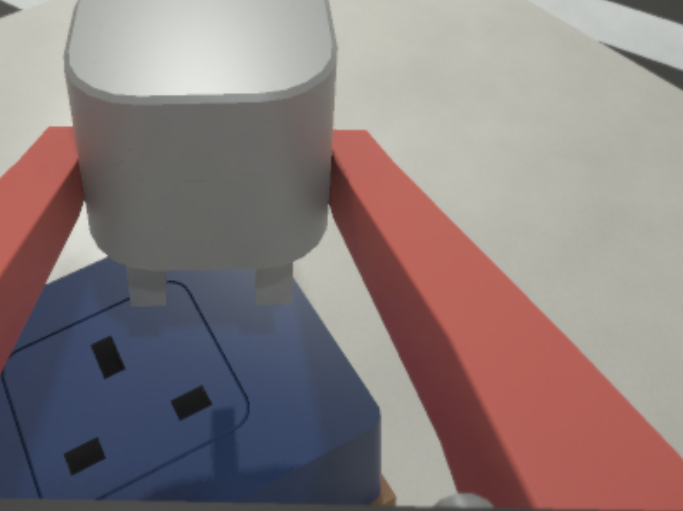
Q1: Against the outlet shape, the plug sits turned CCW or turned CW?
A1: CW
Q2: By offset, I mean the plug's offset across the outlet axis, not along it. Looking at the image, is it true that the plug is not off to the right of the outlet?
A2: No
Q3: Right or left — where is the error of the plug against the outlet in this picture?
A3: Right
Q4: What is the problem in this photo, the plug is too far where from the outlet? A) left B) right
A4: B
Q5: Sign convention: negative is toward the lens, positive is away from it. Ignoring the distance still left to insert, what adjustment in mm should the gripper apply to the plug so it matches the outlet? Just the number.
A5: -6
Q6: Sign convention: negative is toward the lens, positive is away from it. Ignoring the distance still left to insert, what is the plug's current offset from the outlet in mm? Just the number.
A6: 6
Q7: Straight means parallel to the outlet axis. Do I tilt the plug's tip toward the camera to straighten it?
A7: No.
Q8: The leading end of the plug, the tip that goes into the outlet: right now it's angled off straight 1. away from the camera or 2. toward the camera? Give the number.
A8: 2
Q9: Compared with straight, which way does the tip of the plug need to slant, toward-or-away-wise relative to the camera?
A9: Away from the camera
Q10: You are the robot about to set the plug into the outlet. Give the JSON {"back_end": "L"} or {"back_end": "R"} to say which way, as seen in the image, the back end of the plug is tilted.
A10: {"back_end": "R"}
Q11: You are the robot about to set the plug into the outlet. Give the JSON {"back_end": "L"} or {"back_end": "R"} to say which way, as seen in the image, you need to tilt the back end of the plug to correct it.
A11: {"back_end": "L"}
